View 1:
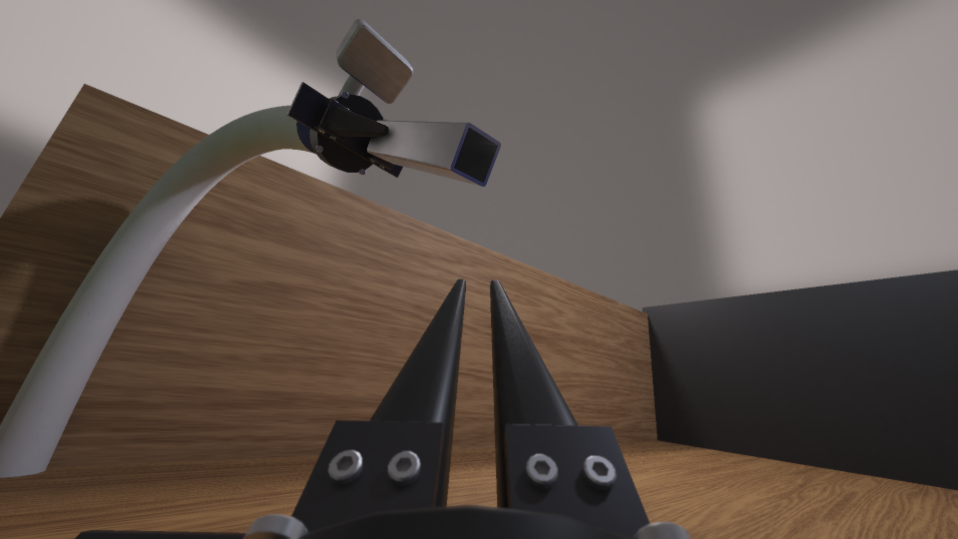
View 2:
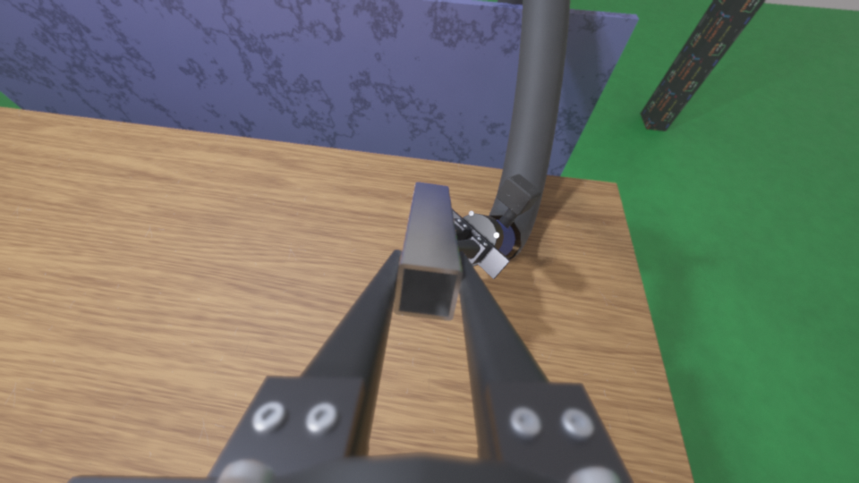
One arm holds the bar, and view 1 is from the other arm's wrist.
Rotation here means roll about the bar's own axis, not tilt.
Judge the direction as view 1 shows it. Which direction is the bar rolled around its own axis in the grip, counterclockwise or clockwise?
Counterclockwise

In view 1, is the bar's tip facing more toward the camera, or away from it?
Toward
